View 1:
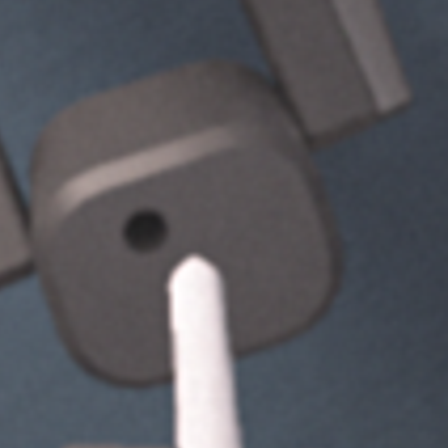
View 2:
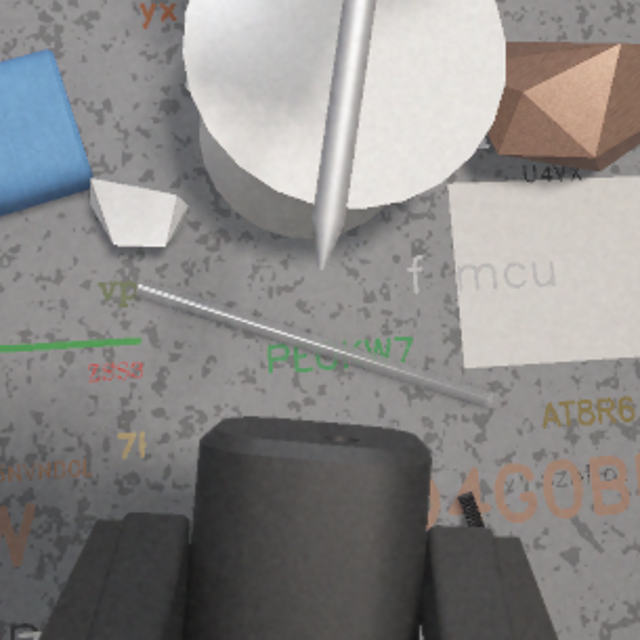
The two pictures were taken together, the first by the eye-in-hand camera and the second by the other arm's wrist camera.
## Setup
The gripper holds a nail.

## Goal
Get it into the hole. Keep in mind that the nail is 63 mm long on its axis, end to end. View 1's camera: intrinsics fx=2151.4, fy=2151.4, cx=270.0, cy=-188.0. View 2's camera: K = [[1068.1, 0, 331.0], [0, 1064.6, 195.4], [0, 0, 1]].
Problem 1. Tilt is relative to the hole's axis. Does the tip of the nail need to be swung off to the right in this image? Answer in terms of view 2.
Yes.

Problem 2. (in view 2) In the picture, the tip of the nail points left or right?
left

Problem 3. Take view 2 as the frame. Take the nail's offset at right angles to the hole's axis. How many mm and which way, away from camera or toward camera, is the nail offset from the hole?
2.8 mm toward the camera.

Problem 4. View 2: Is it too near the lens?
Yes

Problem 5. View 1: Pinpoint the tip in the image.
(194, 260)

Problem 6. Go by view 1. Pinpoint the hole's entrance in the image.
(145, 231)

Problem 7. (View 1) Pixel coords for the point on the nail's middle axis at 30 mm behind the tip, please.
(207, 415)

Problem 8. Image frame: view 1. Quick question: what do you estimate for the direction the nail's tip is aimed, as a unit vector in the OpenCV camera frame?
[-0.06, -0.15, 0.99]

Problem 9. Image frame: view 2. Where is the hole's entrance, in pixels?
(341, 439)

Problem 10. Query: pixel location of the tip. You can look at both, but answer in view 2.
(321, 269)

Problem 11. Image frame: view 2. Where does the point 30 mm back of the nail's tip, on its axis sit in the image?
(357, 16)

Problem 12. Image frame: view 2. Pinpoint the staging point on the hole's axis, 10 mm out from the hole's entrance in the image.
(348, 353)

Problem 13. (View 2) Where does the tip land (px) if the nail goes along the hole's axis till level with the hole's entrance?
(307, 440)

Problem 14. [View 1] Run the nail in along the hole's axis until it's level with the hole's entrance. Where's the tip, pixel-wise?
(174, 187)
